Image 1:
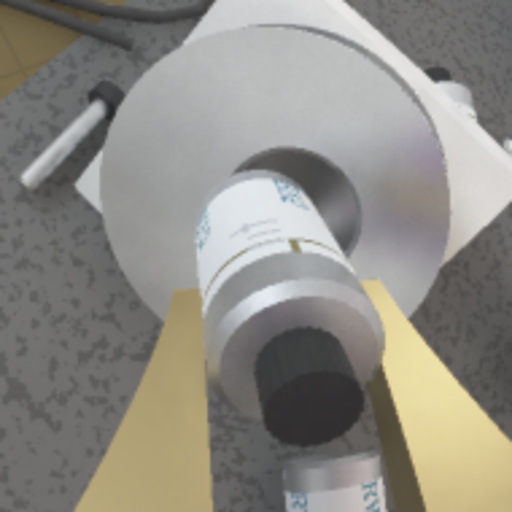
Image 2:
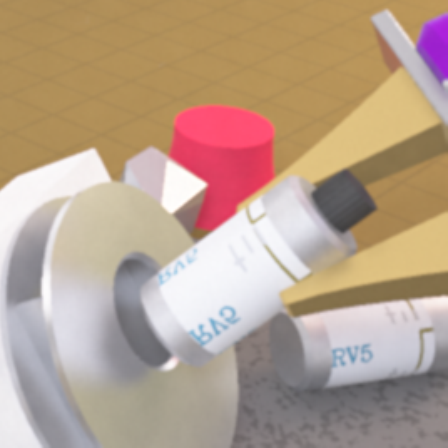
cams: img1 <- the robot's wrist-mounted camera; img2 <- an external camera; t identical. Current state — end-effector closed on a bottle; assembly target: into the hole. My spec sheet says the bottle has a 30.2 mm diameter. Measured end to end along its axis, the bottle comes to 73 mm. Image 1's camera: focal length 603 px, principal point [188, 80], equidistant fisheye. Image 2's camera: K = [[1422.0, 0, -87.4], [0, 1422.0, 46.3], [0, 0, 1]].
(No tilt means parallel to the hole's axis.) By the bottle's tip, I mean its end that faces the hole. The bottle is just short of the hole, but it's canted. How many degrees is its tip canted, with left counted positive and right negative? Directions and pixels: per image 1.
+23°
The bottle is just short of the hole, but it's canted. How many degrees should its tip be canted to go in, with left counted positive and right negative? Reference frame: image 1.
-23°
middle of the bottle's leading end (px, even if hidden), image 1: [254, 223]
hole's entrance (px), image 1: [289, 217]
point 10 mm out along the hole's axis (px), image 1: [280, 231]
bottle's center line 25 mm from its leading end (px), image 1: [268, 267]
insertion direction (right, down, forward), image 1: [0.37, -0.14, 0.92]
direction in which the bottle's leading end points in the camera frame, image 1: [-0.02, -0.15, 0.99]
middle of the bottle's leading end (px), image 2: [167, 328]
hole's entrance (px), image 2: [149, 310]
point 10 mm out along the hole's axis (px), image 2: [176, 303]
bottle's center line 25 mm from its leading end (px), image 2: [231, 282]
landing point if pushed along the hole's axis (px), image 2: [150, 333]
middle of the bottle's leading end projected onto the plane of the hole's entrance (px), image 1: [261, 215]
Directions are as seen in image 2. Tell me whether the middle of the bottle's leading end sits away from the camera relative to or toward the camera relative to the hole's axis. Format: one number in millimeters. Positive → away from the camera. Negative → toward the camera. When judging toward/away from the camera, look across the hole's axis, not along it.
-3.6
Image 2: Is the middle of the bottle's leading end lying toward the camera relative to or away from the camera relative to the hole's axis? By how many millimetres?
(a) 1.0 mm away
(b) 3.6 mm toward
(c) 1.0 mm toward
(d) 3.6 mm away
b
